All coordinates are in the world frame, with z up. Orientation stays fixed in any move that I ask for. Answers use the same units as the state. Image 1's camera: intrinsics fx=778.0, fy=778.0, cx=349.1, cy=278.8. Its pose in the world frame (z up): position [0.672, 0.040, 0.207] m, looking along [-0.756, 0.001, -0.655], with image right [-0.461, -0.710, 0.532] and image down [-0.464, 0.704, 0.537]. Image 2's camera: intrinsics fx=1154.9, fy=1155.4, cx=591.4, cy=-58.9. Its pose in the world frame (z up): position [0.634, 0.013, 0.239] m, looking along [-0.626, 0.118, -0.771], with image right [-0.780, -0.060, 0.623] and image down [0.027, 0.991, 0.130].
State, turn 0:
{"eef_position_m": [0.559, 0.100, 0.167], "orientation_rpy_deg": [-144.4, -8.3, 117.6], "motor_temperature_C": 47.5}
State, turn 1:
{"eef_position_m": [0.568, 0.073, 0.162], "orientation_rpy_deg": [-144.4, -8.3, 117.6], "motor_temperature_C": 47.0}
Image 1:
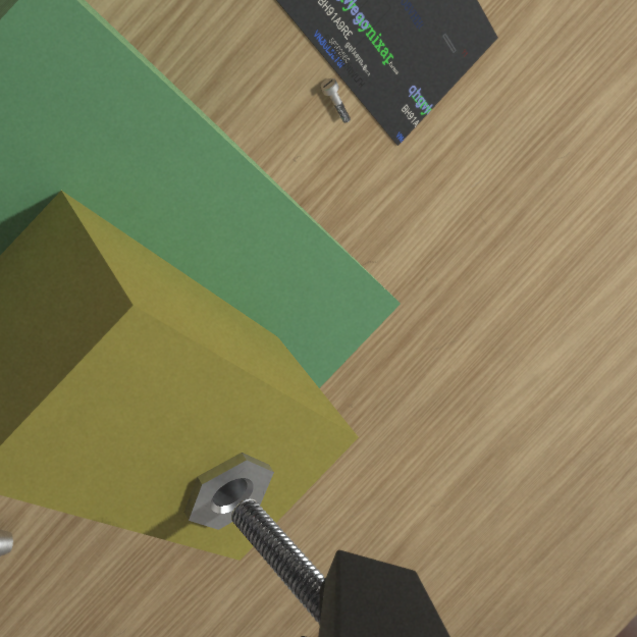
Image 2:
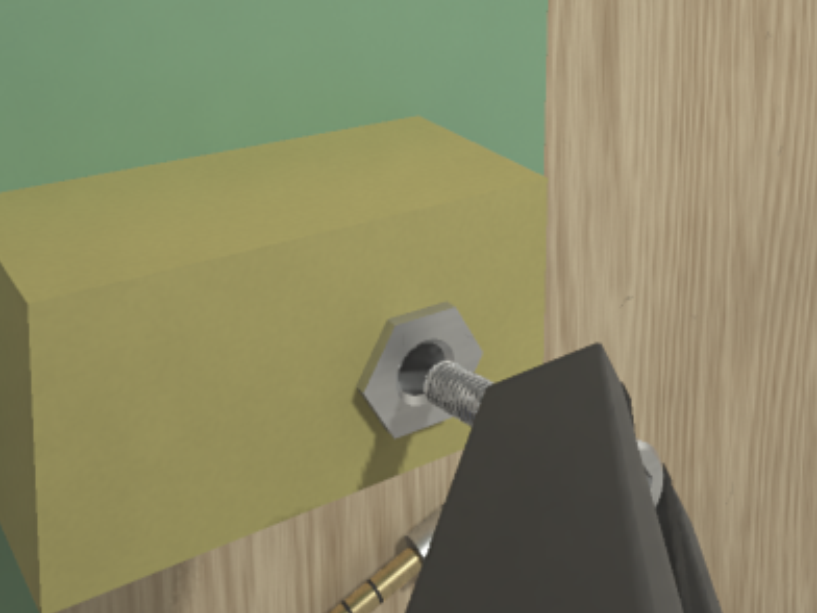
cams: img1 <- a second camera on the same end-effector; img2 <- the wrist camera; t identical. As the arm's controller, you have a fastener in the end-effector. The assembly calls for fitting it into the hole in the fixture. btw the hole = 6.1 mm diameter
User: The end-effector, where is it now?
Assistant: [0.568, 0.073, 0.162]

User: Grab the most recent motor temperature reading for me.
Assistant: 47.0 C

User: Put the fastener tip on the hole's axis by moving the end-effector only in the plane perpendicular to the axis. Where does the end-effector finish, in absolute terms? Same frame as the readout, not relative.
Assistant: [0.568, 0.073, 0.162]
